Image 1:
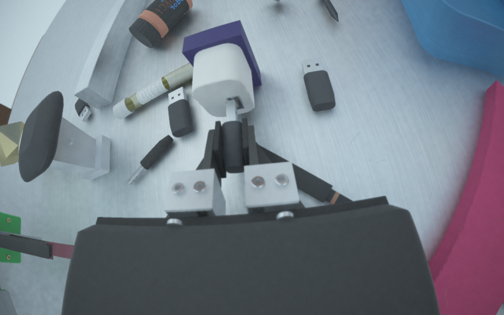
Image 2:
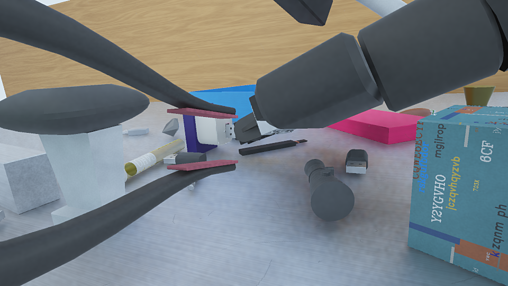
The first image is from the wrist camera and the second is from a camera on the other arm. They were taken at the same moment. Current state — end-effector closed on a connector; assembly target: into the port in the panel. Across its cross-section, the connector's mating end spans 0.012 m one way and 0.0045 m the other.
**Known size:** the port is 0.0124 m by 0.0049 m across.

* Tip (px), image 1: x=231, y=106
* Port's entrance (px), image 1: x=236, y=103
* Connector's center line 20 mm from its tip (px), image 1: x=233, y=142
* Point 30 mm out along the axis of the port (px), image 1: x=240, y=160
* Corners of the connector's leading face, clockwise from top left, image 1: x=225, y=100, x=234, y=99, x=237, y=111, x=229, y=112
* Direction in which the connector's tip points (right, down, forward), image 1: [-0.09, -0.95, 0.30]
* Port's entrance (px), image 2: x=228, y=130
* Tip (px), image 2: x=227, y=131
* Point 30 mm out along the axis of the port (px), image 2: x=256, y=131
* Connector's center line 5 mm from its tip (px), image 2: x=231, y=131
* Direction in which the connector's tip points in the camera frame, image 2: [-0.87, -0.06, 0.49]
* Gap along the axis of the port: 0.7 mm
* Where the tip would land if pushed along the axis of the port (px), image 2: x=226, y=131
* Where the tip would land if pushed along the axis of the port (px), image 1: x=231, y=104
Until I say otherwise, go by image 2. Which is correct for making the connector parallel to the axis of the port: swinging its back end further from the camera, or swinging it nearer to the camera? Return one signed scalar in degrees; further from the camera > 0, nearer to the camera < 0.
-0.3
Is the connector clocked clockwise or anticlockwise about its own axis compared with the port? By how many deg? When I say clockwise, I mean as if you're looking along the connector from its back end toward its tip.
11.6° clockwise
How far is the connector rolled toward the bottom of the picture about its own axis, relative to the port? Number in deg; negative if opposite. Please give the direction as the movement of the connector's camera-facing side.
-11.6
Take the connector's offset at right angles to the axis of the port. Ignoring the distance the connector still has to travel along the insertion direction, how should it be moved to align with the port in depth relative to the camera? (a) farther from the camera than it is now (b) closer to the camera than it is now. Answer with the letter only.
a
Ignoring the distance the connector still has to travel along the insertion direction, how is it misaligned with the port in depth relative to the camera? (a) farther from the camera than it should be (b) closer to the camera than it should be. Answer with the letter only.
b
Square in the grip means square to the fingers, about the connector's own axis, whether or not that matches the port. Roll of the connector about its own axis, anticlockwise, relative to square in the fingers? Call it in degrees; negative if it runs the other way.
0.0
